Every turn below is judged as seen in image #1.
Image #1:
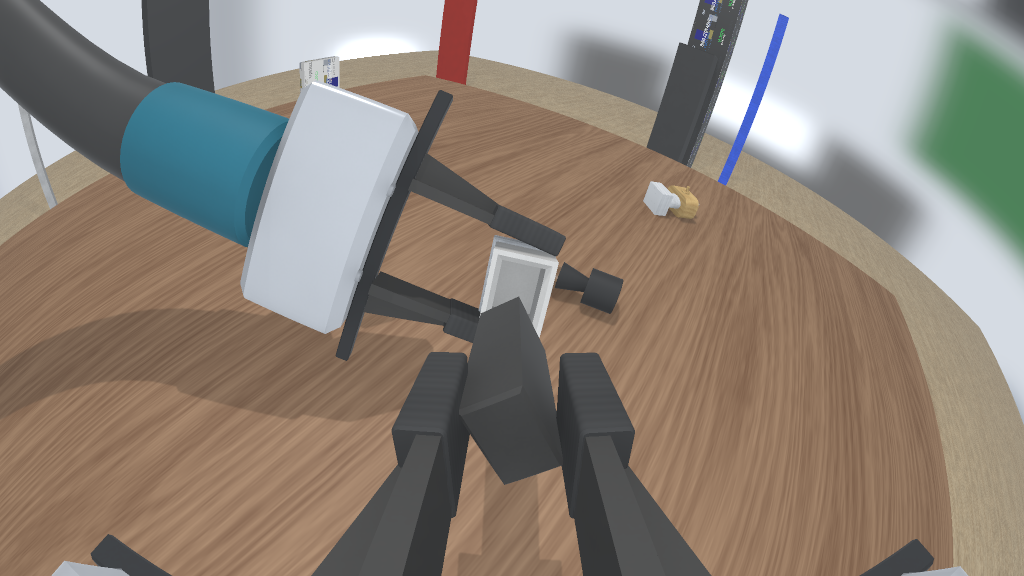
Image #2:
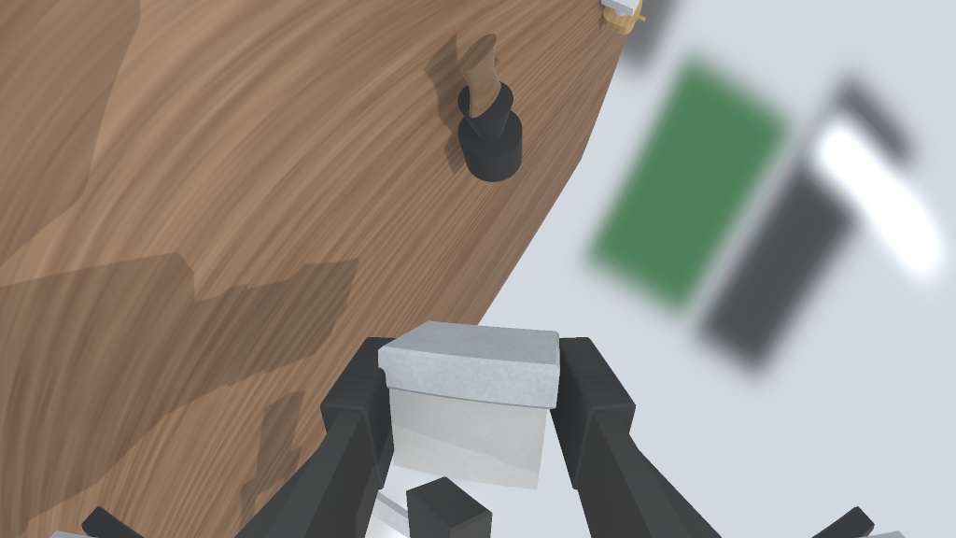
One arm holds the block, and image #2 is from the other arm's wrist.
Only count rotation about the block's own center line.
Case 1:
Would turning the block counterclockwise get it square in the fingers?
no

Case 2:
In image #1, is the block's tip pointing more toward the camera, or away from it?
away
